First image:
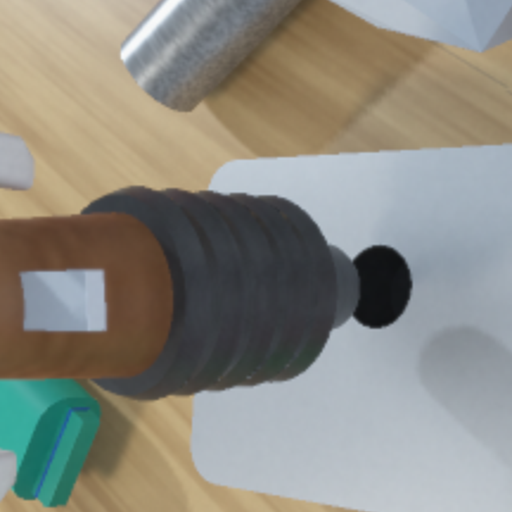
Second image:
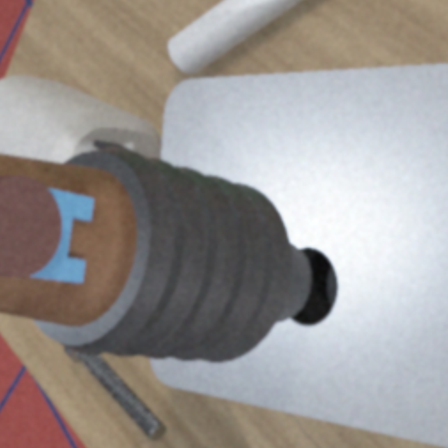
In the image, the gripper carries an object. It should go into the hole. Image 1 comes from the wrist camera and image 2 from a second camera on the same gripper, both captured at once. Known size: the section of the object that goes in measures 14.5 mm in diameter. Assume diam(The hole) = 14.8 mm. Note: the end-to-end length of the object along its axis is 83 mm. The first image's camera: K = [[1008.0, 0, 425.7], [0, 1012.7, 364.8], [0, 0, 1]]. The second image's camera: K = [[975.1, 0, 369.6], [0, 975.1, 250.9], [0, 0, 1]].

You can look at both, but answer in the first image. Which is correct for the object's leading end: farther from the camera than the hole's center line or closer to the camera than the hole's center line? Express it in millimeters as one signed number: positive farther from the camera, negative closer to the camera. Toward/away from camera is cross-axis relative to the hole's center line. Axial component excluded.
2.5
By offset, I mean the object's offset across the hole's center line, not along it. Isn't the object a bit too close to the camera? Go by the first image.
No
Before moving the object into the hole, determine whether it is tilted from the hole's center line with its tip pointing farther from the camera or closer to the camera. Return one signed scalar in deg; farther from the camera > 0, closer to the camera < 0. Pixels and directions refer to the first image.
-2
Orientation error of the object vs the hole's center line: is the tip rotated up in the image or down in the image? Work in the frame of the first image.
Up
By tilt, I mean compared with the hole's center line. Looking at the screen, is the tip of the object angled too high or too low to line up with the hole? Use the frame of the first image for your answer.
Too high
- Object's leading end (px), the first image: (327, 287)
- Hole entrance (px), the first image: (377, 286)
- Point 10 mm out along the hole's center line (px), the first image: (342, 281)
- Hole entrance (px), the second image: (307, 286)
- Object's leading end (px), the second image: (279, 281)
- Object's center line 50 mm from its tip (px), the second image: (37, 239)
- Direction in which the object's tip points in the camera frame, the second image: [0.56, 0.14, 0.82]
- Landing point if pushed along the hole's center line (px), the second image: (318, 281)
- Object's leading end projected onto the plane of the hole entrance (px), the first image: (364, 292)
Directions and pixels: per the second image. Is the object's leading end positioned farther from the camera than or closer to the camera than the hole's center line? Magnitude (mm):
Closer, 2.7 mm
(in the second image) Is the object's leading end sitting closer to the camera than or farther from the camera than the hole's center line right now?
Closer
